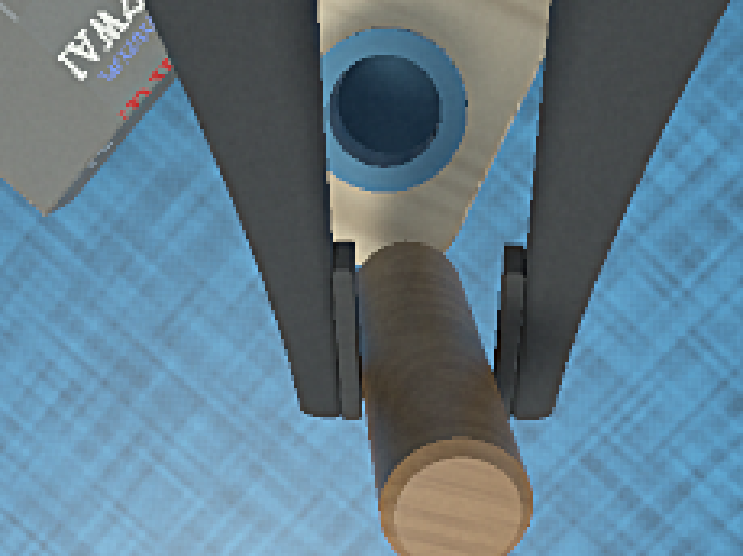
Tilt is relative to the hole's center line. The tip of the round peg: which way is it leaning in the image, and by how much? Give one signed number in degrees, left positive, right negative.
7°
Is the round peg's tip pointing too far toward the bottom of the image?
No
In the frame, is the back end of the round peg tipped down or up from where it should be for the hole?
down
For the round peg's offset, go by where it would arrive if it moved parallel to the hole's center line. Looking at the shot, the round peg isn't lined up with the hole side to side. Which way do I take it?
Left
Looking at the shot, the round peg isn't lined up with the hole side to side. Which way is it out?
Right
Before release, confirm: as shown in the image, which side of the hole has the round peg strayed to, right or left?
Right
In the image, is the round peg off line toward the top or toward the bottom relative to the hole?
Toward the bottom
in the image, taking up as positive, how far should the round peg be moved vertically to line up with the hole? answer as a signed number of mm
+25.7 mm
